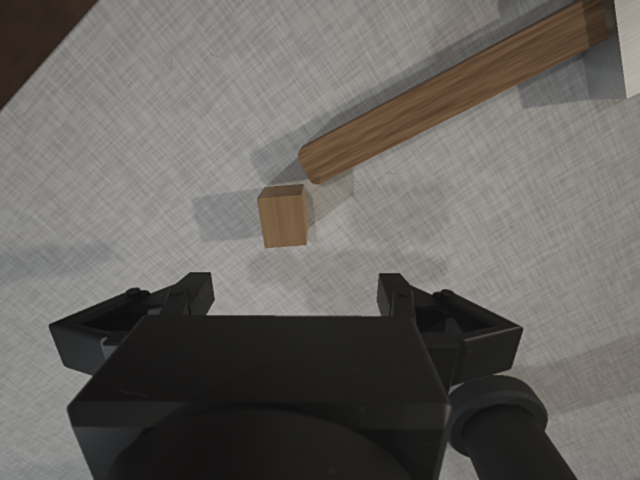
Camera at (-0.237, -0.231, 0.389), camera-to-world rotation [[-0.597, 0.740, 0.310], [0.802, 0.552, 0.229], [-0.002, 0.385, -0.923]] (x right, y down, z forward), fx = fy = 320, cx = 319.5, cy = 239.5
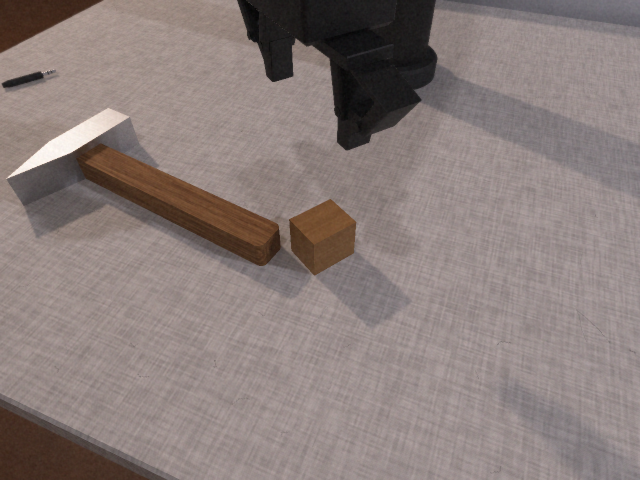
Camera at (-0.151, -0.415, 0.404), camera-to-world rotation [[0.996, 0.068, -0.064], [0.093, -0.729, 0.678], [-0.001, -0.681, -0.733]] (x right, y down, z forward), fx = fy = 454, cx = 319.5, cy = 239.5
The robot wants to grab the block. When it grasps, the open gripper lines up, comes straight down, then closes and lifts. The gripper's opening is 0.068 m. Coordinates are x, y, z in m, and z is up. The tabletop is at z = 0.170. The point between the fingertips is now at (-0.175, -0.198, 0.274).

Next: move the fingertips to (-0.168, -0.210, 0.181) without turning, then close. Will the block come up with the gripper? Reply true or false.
true
